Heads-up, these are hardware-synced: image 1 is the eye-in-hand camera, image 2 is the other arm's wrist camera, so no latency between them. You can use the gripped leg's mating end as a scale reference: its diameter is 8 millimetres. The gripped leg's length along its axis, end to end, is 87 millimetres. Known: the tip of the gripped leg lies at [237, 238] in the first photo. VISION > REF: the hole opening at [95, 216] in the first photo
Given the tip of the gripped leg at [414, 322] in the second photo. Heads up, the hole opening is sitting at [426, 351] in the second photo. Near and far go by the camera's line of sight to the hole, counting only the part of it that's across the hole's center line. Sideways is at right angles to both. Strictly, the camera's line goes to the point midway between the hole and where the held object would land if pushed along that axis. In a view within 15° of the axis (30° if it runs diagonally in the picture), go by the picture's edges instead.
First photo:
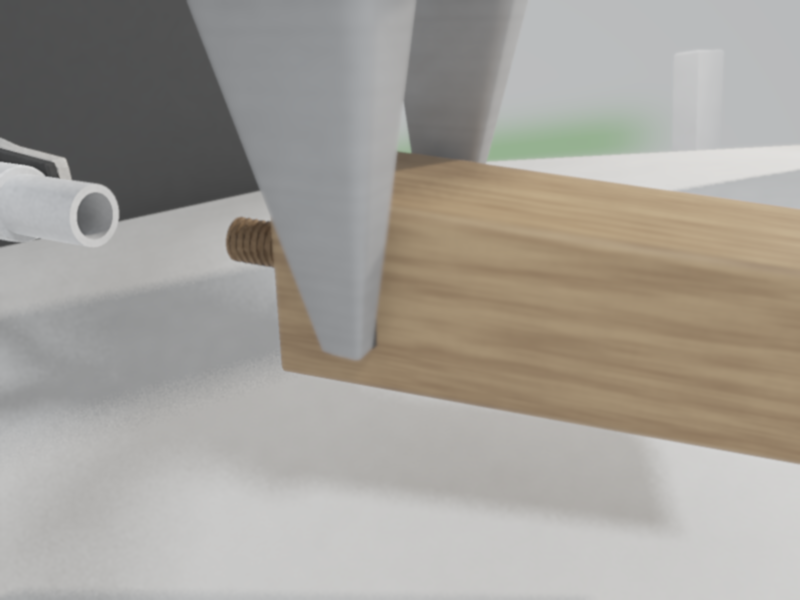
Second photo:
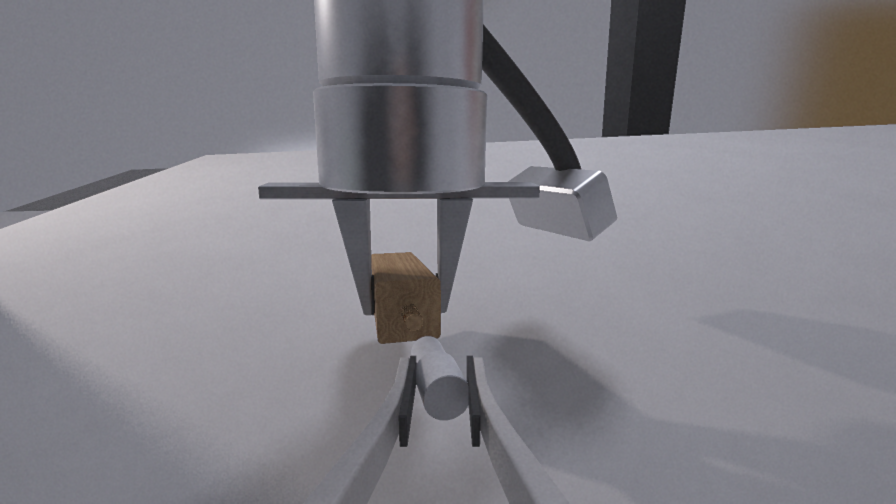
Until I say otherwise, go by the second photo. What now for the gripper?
It's lined up and straight, so guide it straight in.
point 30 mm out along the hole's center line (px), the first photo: [239, 239]
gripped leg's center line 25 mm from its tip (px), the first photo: [375, 261]
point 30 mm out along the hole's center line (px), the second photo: [414, 322]
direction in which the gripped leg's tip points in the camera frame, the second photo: [0.23, 0.20, -0.95]
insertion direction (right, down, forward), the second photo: [0.23, 0.20, -0.95]
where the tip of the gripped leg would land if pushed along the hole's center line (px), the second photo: [427, 351]
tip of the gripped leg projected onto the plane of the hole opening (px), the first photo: [94, 215]
